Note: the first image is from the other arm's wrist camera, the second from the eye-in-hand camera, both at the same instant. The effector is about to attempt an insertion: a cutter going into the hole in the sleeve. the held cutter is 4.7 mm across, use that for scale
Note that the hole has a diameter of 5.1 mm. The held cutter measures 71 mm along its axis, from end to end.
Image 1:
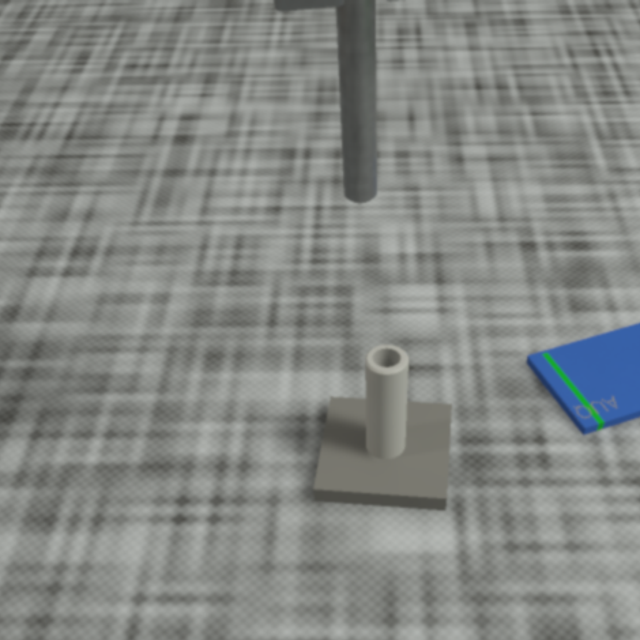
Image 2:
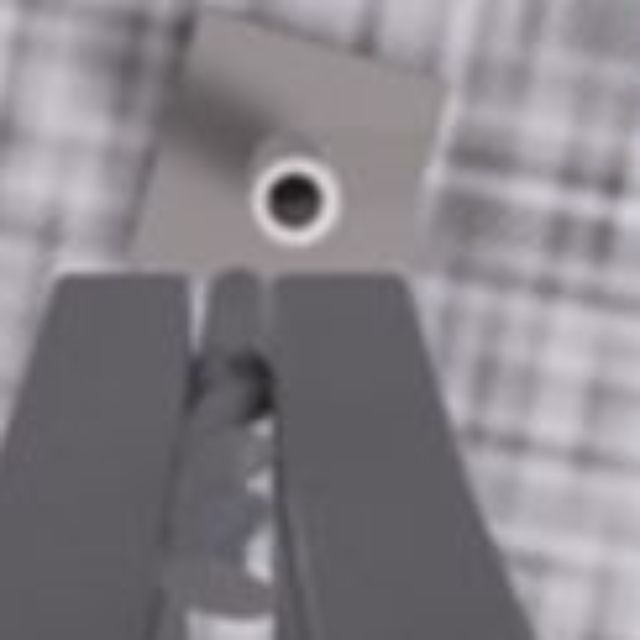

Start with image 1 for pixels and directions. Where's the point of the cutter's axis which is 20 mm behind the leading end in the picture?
(356, 41)
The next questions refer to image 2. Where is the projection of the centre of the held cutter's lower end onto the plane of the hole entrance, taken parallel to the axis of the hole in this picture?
(240, 233)
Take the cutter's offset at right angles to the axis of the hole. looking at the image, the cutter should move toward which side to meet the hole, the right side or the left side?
the right side
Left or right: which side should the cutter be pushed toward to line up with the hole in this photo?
right
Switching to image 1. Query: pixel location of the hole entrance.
(386, 357)
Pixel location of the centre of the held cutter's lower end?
(360, 196)
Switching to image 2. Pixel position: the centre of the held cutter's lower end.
(237, 300)
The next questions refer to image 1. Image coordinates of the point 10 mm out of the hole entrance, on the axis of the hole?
(387, 311)
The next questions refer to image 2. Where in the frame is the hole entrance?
(294, 201)
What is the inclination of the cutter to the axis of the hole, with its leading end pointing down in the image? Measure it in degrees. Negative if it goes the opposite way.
1
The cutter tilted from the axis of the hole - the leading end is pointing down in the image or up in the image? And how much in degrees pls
Down, 1°
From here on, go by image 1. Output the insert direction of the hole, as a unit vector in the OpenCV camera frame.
[0.02, 0.61, 0.79]
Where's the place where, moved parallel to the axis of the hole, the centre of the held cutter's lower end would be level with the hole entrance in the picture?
(363, 372)
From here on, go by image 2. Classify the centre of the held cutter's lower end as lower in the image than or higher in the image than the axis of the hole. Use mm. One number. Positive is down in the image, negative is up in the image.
2.8
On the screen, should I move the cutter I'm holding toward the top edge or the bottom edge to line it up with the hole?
top
